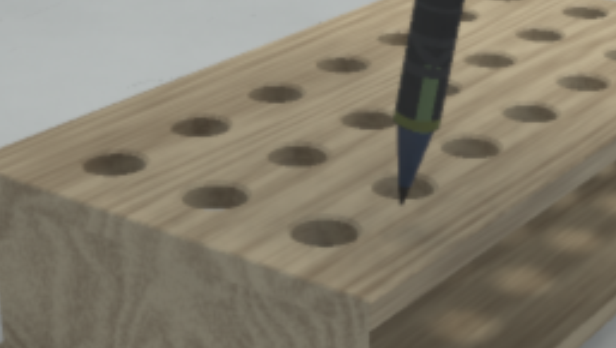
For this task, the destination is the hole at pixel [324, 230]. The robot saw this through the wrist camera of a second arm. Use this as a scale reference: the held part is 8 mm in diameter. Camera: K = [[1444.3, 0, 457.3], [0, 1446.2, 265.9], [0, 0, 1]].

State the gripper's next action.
Swing the held part's top 8 degrees to the left, pivoting on its lower end. Move the held part 13.1 mm to the left and 1.7 mm nearer to the camera. Then push it straight in.

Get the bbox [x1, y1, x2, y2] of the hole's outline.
[290, 215, 358, 244]

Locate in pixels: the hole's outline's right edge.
[358, 230]

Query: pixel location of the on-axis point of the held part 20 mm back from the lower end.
[420, 98]

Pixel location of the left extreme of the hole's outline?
[290, 229]

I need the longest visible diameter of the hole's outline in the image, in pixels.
68

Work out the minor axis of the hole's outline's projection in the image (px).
29

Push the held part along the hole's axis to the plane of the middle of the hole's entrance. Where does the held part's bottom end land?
[400, 227]

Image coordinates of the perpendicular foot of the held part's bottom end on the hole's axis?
[325, 207]
